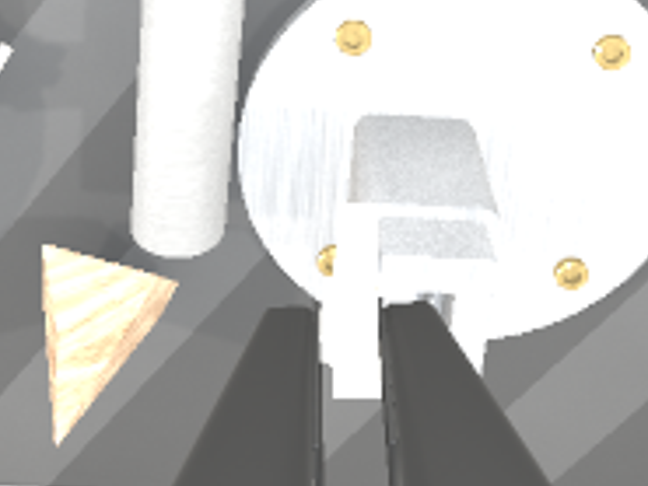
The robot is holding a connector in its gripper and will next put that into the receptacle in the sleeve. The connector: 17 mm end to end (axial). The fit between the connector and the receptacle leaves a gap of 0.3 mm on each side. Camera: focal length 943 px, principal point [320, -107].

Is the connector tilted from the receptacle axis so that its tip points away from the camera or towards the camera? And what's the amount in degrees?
Towards, 1.2 deg

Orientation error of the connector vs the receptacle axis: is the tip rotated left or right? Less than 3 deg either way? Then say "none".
Right

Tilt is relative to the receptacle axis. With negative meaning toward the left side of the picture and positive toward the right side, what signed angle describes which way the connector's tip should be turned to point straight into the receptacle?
-4.1°

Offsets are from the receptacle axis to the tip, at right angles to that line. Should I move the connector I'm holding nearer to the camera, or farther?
I should move it farther.

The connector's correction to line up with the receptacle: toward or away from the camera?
Away

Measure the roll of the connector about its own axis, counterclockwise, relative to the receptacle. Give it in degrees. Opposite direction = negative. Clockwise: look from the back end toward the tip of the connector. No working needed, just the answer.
6.5

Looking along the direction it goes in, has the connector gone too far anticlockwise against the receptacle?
Yes

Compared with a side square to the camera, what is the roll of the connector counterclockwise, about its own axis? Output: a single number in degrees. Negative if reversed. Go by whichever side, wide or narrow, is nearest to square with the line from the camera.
3.6
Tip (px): [359, 238]
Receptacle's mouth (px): [430, 329]
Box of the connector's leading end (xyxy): [338, 200, 378, 274]
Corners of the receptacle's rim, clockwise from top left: [415, 291], [455, 293], [445, 366], [406, 364]
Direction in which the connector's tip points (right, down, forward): [0.06, -0.34, 0.94]
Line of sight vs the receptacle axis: 43.5 deg
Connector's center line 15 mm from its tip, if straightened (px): [365, 331]
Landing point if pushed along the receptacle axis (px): [359, 235]
